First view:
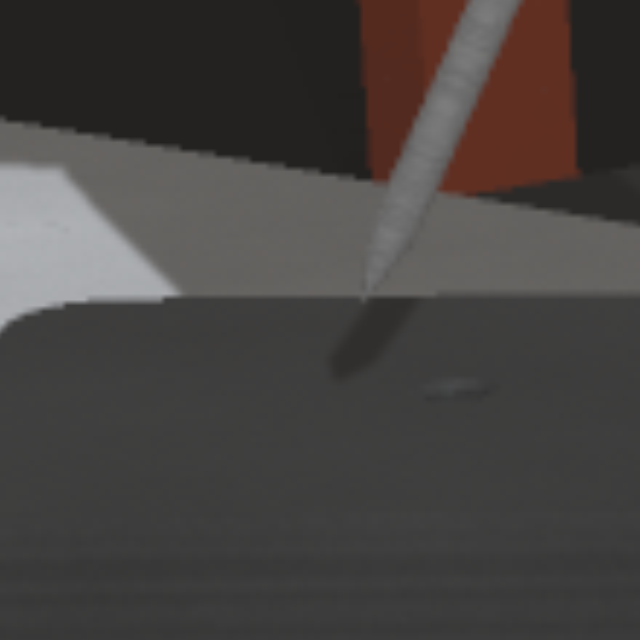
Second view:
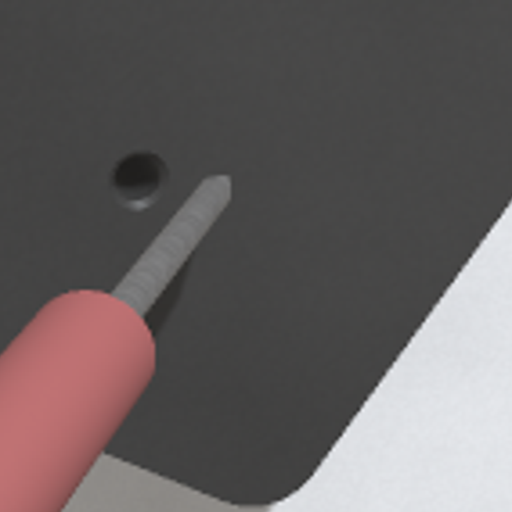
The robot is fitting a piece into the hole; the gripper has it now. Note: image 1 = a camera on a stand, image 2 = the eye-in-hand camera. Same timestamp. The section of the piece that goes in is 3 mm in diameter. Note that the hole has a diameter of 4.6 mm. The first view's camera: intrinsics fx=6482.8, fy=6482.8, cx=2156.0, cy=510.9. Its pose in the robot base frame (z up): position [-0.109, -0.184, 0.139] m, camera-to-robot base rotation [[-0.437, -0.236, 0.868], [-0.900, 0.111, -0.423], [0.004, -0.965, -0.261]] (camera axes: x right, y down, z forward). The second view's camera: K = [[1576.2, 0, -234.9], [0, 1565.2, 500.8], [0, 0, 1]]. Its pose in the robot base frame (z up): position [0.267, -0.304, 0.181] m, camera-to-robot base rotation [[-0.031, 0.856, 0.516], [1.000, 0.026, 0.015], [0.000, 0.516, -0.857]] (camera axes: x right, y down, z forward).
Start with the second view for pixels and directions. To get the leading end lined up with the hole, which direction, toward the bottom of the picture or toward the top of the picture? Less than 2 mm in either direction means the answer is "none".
Down

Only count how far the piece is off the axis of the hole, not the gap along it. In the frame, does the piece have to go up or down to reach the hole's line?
It has to go down in the frame.

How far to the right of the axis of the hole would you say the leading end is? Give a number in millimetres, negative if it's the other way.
6

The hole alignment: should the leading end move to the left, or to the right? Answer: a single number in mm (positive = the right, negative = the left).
-6

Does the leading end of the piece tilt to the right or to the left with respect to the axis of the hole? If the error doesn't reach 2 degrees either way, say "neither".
Right

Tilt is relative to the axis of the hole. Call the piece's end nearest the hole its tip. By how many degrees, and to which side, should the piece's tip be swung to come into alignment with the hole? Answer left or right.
28 degrees, left

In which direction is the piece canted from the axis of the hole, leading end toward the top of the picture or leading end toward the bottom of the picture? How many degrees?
1 degree up

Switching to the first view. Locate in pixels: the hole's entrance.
(455, 389)

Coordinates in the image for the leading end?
(363, 298)

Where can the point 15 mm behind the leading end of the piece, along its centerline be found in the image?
(455, 89)

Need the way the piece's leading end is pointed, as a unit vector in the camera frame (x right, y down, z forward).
[-0.41, 0.91, 0.01]

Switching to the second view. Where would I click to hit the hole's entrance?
(138, 180)

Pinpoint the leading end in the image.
(226, 177)

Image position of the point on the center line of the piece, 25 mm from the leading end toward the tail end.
(151, 274)

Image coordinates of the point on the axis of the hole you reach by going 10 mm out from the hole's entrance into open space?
(160, 217)

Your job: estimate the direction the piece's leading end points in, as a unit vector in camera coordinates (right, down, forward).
[0.46, -0.47, 0.75]

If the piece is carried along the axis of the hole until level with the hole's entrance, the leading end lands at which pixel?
(207, 151)

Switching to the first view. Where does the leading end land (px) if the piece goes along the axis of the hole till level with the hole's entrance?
(371, 410)

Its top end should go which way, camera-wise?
Toward the camera.

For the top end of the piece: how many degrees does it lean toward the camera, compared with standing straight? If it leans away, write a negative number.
-7°

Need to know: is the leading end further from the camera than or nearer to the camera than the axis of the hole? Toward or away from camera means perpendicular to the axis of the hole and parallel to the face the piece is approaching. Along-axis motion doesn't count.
Nearer

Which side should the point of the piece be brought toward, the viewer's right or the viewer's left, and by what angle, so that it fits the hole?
The viewer's right, 27°

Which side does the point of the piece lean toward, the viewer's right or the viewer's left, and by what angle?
The viewer's left, 27°
